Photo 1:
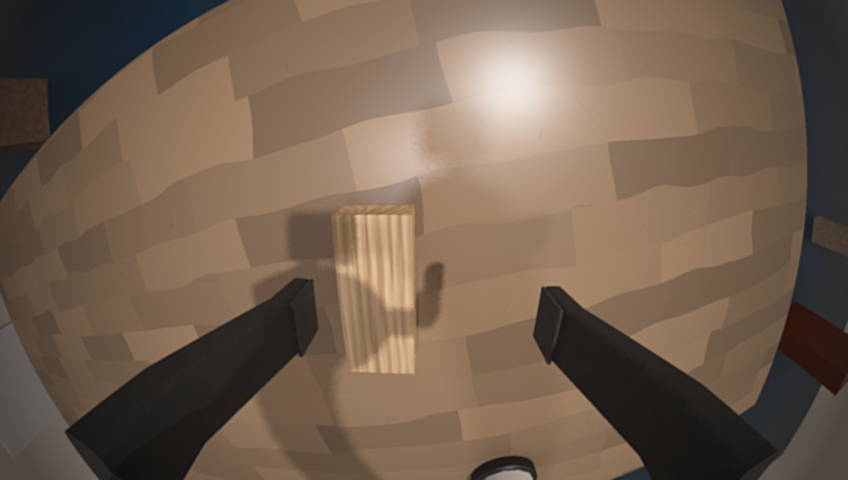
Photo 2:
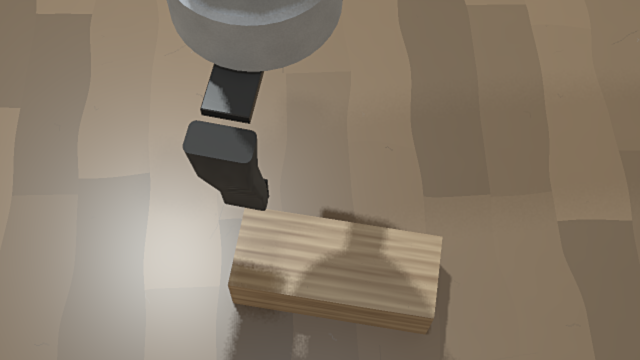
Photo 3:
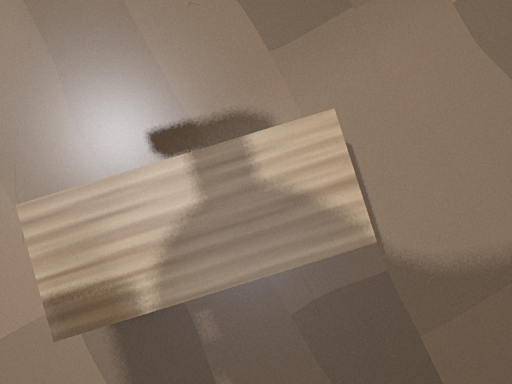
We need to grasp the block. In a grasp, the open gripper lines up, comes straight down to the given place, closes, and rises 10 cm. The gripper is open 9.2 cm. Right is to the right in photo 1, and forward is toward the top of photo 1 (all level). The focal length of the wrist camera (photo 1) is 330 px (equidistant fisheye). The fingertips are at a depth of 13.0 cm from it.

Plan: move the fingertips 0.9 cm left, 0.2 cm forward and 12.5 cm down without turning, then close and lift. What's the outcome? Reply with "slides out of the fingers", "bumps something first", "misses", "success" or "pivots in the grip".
bumps something first

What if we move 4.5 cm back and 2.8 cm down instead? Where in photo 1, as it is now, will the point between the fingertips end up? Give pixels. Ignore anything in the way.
(426, 359)

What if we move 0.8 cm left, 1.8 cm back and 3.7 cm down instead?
(411, 307)

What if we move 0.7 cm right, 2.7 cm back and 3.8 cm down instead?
(440, 321)

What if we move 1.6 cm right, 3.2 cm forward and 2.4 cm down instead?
(463, 220)
